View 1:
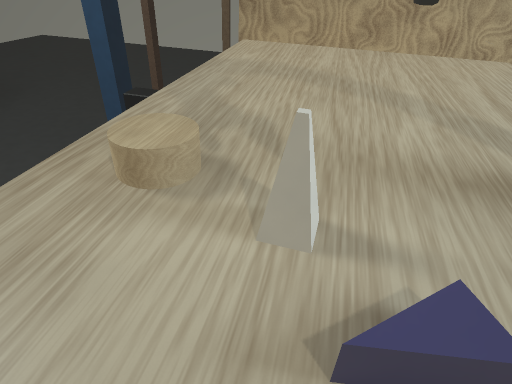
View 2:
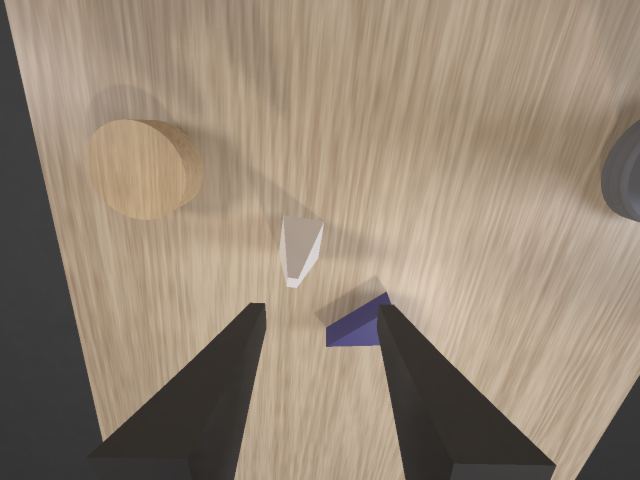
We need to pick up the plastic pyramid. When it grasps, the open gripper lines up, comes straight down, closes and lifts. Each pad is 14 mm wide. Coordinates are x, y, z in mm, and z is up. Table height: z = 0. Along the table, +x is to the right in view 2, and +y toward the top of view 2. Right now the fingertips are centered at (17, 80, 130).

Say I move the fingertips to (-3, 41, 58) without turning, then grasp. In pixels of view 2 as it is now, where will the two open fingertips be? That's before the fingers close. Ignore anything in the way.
(259, 301) and (329, 302)

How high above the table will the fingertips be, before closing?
58 mm

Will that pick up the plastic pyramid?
No

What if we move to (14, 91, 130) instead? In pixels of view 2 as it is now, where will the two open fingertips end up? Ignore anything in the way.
(257, 292) and (372, 294)

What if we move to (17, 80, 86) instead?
(279, 270) and (365, 271)

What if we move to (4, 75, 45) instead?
(269, 250) and (339, 251)

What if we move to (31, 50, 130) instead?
(299, 366) and (402, 367)
